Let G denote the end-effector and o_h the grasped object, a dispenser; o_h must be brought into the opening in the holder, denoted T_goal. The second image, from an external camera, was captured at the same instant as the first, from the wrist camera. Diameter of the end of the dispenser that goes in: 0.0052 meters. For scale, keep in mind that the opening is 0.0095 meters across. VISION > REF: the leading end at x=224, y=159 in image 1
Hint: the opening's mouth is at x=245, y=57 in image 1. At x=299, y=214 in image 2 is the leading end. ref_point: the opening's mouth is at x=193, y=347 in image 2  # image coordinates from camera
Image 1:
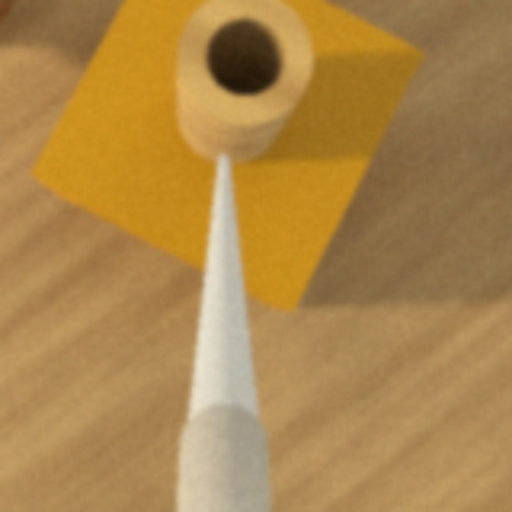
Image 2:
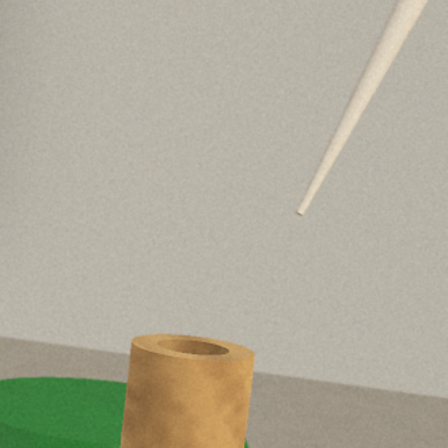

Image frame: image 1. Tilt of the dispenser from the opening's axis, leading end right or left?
right

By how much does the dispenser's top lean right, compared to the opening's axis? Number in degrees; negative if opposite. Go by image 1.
-2

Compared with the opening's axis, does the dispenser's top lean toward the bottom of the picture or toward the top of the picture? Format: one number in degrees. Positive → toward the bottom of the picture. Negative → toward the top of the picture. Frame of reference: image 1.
29

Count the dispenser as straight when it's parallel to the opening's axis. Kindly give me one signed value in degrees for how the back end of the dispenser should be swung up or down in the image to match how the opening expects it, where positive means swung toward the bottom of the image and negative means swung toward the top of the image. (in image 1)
-29°

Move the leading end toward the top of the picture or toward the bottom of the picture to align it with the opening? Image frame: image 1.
up
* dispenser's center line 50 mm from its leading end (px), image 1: x=224, y=452
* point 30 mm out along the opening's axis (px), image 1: x=260, y=3
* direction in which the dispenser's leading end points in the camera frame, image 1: [0.00, -0.38, 0.92]
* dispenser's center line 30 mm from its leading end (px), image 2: x=399, y=22
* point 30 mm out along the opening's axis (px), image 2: x=218, y=117
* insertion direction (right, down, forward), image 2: [-0.09, 0.98, 0.16]
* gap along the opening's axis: 18.0 mm
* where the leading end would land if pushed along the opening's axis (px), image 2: x=283, y=346
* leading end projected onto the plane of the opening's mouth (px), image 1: x=219, y=174
